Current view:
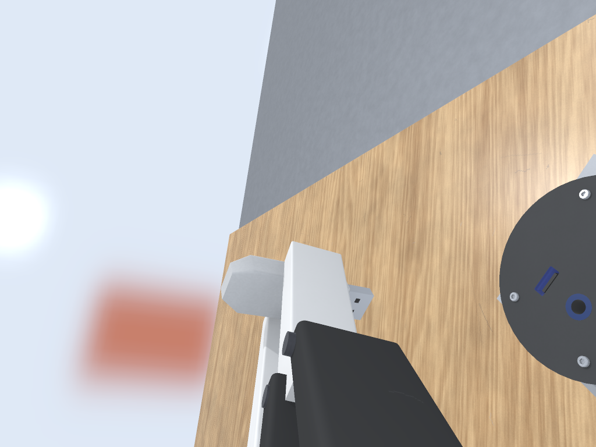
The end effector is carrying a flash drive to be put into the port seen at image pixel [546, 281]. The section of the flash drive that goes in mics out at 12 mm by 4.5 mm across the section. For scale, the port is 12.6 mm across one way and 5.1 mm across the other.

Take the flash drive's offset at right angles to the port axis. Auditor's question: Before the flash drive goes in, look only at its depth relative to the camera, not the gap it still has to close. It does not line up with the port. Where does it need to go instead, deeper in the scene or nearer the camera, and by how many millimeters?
Nearer the camera, 9.6 mm
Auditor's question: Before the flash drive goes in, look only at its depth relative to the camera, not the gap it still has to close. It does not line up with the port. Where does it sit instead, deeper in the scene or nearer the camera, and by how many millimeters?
Deeper in the scene, 9.6 mm
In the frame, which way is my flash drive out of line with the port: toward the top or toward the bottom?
bottom
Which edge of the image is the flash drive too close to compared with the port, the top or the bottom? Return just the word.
bottom
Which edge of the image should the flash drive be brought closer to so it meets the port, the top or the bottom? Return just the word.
top
